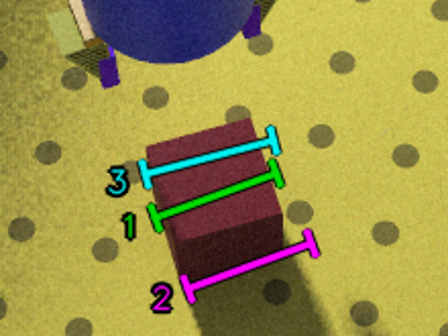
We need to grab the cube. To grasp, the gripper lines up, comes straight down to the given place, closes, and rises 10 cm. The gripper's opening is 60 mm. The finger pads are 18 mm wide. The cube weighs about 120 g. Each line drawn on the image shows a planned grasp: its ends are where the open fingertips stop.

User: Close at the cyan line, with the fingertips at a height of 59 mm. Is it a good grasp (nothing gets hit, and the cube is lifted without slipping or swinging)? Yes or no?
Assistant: No
